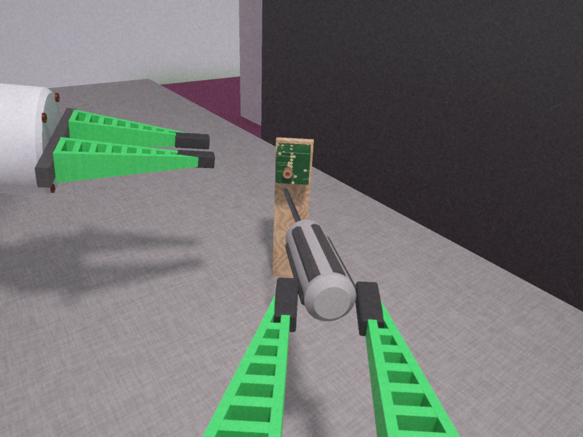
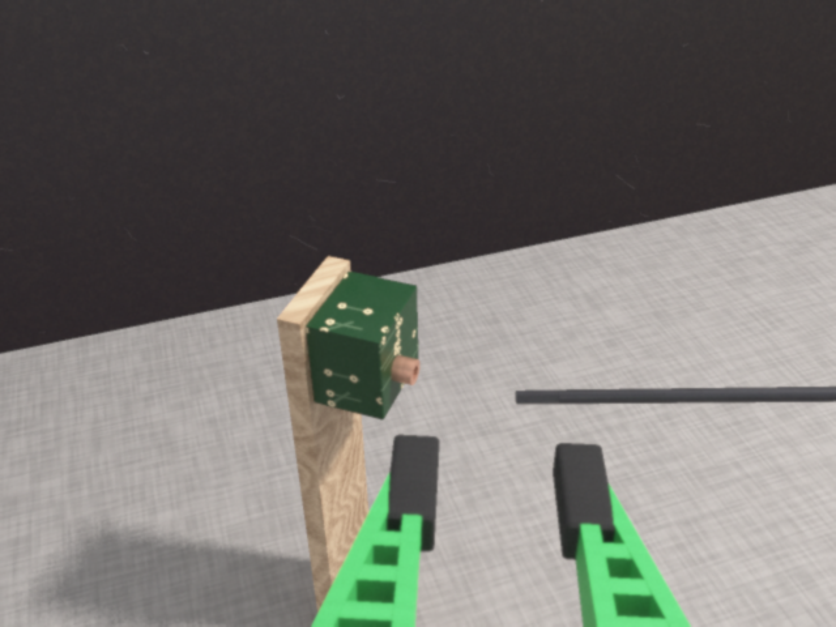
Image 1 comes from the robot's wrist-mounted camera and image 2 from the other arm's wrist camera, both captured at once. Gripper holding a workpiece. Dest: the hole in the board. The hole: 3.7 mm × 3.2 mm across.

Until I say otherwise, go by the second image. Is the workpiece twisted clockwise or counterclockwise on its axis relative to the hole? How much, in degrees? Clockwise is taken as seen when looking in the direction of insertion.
Hard to tell from this view: somewhere between 37° clockwise and 6° counterclockwise. I'd look again from closer, or from another side.
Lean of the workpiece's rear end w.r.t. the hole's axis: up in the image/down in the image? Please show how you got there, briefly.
Tip at (515, 397)
50 mm back along its center line: (746, 395)
If it were straight, that would be at (741, 450)
The difference has a component of 55.6 px up in the image
At about 4.67 px/mm, that's 55.6 / 4.67 = 11.9 mm
Its rear end leans asin(11.9 / 50) = 14° that way, so its tip points down in the image
So: Up
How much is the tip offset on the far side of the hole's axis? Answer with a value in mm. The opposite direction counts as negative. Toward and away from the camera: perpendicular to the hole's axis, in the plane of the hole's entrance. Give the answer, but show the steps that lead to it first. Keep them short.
The second image: tip at (515, 397), hole at (415, 372)
The first image: tip at (285, 190), hole at (287, 174)
Let g be the gap along the axis, d the offset away from the second image's camera, and s the offset downward in the second image
s ≈ 0.2 mm
In the second image it looks 23.8 mm out along the axis: 0.96 g + 0.29 d = 23.8
In the first image it looks 0.2 mm across the axis (right is positive): 0.79 d - 0.61 s = 0.2
Solving: g = 24.7 mm, d = 0.4 mm
So: 0.4
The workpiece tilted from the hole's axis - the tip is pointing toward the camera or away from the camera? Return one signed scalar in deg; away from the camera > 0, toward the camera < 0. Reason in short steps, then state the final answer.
If it were straight, the workpiece would be seen about 80° from end-on
It's seen about 81° from end-on
Its rear end leans 81 - 80 = 1° away from the camera, so its tip points toward the camera
So: -1
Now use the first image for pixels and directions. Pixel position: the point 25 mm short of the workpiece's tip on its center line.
(290, 202)
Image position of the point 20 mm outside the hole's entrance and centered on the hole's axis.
(285, 186)
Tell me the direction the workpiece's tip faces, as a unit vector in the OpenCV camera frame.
[-0.13, -0.34, 0.93]
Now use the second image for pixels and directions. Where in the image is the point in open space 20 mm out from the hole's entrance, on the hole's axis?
(496, 391)
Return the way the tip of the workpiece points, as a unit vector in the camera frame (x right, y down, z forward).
[-0.97, 0.04, 0.26]
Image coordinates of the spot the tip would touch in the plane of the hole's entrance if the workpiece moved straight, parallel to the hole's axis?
(415, 373)
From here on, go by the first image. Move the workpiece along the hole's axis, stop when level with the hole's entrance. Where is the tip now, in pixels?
(287, 174)
